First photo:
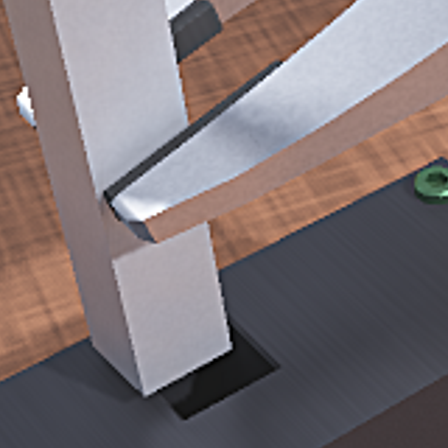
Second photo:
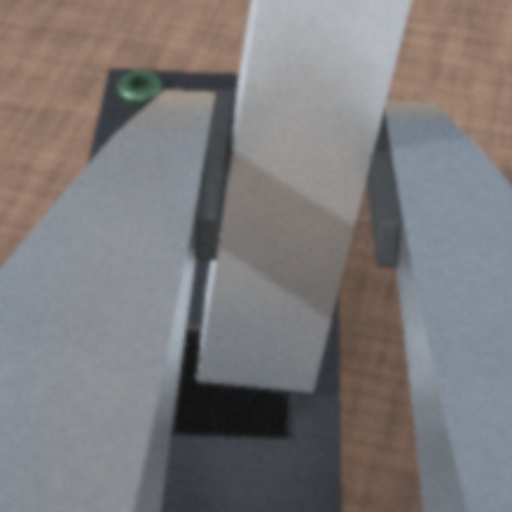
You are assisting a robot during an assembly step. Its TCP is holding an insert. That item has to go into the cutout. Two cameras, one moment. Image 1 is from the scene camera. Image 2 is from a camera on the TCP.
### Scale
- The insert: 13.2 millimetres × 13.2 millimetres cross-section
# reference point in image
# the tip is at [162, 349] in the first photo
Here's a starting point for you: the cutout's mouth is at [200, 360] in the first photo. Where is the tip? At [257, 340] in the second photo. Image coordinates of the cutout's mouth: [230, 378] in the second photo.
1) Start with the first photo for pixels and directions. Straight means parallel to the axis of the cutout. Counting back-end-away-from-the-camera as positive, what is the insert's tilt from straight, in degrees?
5 degrees
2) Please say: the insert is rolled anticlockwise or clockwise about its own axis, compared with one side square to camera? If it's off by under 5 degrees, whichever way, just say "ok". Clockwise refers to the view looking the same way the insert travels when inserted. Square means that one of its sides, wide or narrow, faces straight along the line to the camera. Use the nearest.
Anticlockwise
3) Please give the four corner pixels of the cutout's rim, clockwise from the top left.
[124, 353], [215, 306], [276, 366], [183, 417]
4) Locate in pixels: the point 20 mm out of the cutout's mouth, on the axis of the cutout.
[186, 248]
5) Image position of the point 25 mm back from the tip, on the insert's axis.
[127, 196]
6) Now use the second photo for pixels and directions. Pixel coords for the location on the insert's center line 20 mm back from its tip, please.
[281, 222]
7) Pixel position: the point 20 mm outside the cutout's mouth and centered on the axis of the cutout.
[233, 262]
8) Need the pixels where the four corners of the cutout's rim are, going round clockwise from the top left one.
[175, 325], [293, 330], [290, 435], [162, 430]
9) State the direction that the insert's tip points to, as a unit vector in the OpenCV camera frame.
[-0.16, 0.80, 0.57]
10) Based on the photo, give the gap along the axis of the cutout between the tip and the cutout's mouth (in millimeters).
2.1 mm
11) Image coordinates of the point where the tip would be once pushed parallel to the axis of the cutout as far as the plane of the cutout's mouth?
[257, 352]
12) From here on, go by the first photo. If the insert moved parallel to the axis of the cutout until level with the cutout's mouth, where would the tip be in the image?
[163, 360]
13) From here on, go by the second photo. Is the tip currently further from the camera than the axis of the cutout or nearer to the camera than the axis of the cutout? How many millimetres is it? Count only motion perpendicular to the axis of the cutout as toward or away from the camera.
Further, 3.7 mm
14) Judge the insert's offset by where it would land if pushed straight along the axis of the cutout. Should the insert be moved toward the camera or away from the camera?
toward the camera
